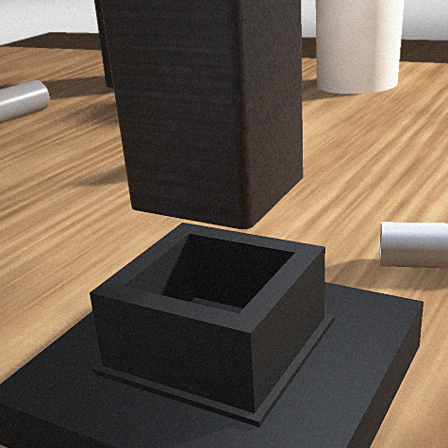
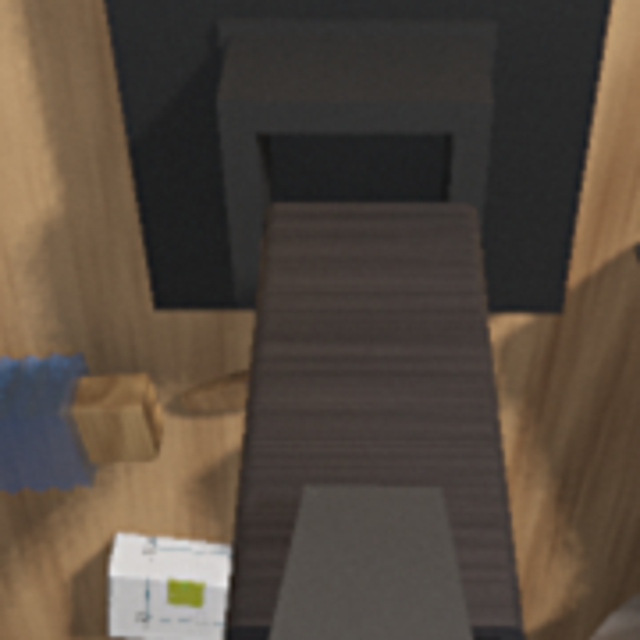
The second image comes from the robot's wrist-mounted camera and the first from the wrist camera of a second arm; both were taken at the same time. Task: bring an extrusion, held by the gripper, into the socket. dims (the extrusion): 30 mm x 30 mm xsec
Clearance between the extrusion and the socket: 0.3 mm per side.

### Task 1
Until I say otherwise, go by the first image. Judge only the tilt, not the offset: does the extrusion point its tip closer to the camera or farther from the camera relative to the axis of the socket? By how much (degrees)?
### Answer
farther, 2°
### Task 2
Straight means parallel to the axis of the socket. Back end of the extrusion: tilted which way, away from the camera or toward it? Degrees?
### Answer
Toward the camera, 2°
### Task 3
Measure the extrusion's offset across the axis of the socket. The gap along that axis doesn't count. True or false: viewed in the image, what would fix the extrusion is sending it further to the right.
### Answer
False
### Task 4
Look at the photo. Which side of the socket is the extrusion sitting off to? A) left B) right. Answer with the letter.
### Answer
B
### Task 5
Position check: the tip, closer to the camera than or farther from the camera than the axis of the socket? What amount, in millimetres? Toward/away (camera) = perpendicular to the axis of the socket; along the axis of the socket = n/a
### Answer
farther, 0.2 mm
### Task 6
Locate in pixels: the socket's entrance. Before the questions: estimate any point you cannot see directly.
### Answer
(211, 268)
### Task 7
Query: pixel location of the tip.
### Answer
(218, 191)
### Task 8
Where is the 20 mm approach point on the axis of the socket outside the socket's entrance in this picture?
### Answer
(205, 191)
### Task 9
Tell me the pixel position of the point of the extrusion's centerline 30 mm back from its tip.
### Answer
(208, 57)
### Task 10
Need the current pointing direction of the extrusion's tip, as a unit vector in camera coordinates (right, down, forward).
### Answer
[0.09, 0.86, 0.50]
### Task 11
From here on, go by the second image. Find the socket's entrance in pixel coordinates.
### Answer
(355, 213)
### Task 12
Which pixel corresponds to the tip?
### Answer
(370, 282)
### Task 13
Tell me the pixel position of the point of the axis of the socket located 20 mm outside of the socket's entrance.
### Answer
(352, 292)
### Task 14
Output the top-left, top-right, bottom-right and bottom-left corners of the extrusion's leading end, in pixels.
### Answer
(263, 202), (478, 203), (464, 353), (274, 352)
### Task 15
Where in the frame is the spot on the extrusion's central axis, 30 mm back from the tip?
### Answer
(371, 437)
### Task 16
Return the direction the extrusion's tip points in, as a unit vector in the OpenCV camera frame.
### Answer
[0.01, -0.69, 0.72]
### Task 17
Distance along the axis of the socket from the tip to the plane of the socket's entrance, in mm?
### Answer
19.7 mm
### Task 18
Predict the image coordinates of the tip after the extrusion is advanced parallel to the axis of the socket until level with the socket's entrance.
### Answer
(371, 204)
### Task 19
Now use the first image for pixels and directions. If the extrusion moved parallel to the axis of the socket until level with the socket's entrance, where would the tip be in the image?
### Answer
(224, 267)
